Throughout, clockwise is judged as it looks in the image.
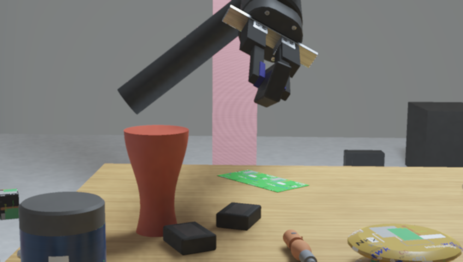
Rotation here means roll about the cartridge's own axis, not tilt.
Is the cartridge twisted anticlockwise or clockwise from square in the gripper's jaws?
anticlockwise
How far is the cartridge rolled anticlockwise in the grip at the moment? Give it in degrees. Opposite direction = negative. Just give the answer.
+5
